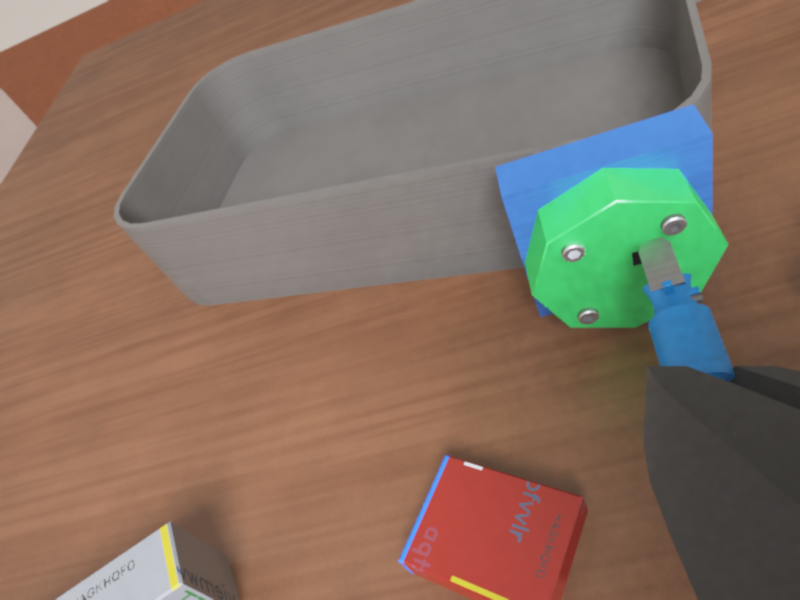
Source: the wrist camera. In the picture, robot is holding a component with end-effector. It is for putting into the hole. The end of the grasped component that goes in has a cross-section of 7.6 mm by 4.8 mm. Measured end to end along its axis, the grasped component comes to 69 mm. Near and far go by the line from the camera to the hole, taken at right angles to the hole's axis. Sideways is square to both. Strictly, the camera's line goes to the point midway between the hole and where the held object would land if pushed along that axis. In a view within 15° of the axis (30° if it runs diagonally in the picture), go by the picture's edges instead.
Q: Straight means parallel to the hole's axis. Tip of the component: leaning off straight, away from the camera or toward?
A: Toward

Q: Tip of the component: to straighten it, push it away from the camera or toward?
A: Away

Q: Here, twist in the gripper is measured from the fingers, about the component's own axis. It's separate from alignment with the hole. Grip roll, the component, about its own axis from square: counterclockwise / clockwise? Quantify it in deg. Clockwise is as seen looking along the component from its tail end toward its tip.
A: Counterclockwise, 29°

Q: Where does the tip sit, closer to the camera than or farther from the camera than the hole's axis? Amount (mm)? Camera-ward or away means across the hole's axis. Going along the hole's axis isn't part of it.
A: Closer, 12 mm

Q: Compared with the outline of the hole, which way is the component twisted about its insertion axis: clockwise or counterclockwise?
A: It's twisted counterclockwise.

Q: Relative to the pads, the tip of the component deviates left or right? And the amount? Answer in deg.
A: 0°

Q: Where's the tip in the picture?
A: [652, 242]

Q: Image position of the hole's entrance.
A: [648, 255]

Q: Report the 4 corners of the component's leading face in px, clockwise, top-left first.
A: [642, 242], [660, 236], [663, 243], [645, 248]

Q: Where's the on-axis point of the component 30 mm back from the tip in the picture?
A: [686, 340]

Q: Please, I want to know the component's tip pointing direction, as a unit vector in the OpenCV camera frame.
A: [0.01, -0.78, 0.62]

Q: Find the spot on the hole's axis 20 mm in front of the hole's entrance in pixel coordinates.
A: [671, 309]

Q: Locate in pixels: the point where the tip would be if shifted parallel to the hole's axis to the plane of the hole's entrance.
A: [644, 223]

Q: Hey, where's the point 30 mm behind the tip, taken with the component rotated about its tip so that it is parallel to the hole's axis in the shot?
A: [693, 334]
